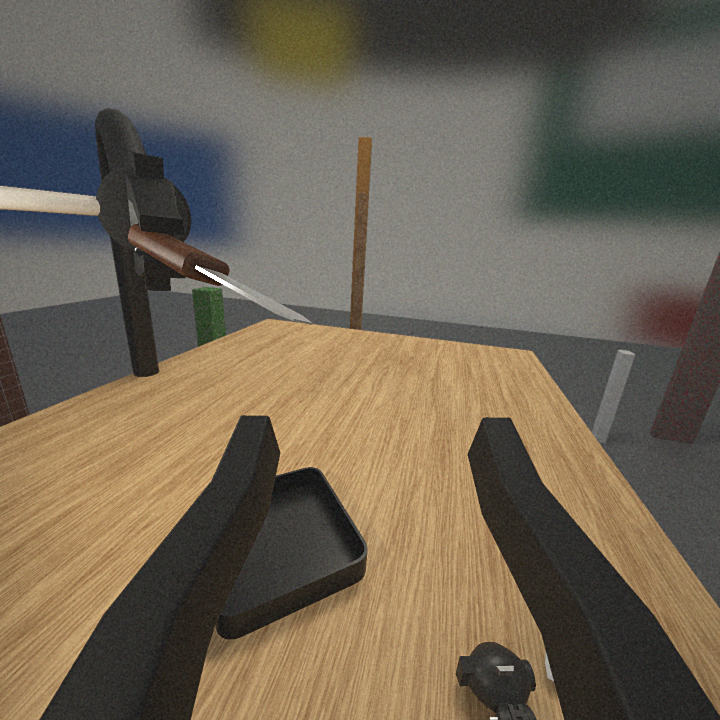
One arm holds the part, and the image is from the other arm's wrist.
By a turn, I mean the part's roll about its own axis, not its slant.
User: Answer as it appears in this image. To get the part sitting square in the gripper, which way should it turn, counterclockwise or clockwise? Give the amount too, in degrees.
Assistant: 18° counterclockwise
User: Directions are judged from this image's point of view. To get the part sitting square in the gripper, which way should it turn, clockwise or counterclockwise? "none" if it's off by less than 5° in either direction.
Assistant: Counterclockwise
